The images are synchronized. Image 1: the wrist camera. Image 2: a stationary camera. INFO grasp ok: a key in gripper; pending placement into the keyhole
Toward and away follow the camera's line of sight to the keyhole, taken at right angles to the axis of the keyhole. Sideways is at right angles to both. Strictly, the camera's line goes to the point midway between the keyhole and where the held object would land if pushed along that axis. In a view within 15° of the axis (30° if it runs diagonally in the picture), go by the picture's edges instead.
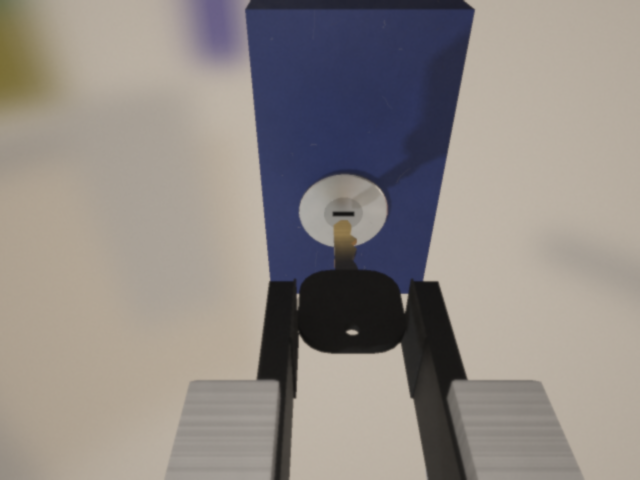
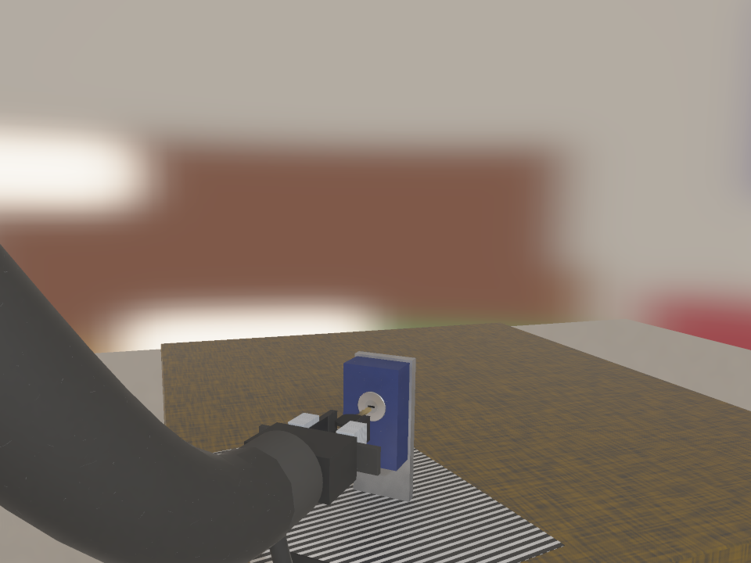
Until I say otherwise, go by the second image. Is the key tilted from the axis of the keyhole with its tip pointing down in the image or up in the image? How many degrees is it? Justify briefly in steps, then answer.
Tip at [369, 408]
30 mm back along its center line: [356, 417]
If it were straight, that would be at [356, 417]
The difference has a component of 0.1 px down in the image
At about 1.06 px/mm, that's 0.1 / 1.06 = 0.1 mm
Its tail end leans asin(0.1 / 30) = 0° that way
=> 0°
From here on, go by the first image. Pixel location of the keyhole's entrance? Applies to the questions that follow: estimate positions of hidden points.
[343, 213]
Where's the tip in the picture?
[344, 222]
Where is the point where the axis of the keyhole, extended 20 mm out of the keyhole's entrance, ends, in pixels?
[346, 250]
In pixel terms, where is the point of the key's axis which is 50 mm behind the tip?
[352, 339]
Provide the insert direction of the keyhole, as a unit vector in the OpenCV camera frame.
[0.00, -0.62, 0.79]
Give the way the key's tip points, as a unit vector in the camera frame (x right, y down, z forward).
[0.00, -0.61, 0.79]
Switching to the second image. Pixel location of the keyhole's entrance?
[371, 406]
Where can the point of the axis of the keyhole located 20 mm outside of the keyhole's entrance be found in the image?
[362, 412]
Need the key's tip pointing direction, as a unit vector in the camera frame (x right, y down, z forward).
[0.40, -0.11, 0.91]
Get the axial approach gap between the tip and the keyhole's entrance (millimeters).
4.9 mm
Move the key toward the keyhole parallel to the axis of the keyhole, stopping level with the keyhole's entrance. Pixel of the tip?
[371, 406]
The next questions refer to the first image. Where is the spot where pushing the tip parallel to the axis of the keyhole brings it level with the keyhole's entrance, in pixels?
[343, 213]
